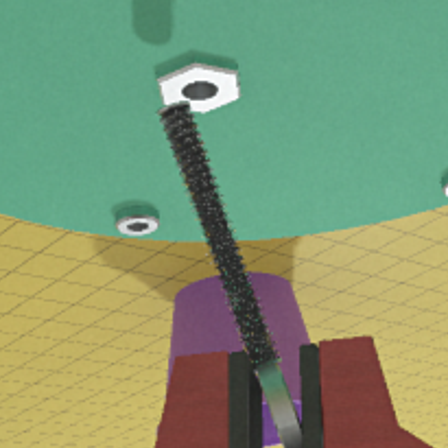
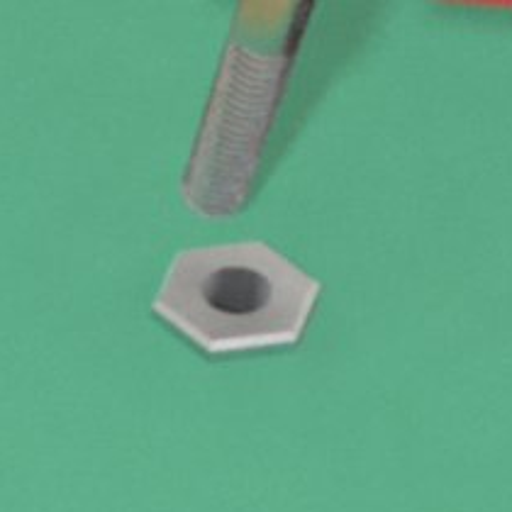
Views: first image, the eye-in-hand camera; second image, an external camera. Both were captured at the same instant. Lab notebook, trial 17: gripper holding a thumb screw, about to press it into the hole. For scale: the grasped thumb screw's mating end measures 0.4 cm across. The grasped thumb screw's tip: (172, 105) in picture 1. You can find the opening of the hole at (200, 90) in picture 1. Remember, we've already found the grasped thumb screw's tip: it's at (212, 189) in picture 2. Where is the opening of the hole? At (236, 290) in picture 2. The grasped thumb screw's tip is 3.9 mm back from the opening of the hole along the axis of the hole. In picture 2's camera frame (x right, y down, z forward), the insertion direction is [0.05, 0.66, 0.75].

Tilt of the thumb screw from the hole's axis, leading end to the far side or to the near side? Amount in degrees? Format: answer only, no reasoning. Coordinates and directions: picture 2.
Far side, 24°
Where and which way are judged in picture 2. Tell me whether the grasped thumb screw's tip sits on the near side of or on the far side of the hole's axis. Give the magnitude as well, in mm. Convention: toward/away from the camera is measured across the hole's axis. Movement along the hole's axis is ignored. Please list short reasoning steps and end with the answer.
Picture 2: leading end at (212, 189), hole at (236, 290)
Picture 1: leading end at (172, 105), hole at (200, 90)
Let g be the gap along the axis, d the offset away from picture 2's camera, and s the offset to the right in picture 2
s ≈ -1.9 mm
In picture 2 it looks 5.9 mm out along the axis: 0.74 g + 0.67 d = 5.9
In picture 1 it looks 1.3 mm out along the axis: 0.85 g - 0.5 d - 0.15 s = 1.3
Solving: g = 3.9 mm, d = 4.5 mm
So: Far side, 4.5 mm
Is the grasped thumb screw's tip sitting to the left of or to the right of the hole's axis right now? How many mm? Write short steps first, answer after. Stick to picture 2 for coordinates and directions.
Leading end at (212, 189), hole at (236, 290)
Gap along the axis ≈ 3.9 mm
Pushed straight in, it lands at (209, 238)
Its miss has a component of 31.2 px left
Scale that way ≈ 16.55 px/mm
Offset = 31.2 / 16.55 = 1.9 mm
So: Left, 1.9 mm
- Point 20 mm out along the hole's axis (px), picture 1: (219, 252)
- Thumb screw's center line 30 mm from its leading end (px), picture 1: (265, 365)
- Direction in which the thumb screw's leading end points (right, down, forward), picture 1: [-0.33, -0.94, -0.07]
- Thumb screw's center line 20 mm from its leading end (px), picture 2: (264, 38)
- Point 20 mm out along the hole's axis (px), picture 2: (257, 25)
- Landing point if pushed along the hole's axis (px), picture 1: (169, 74)
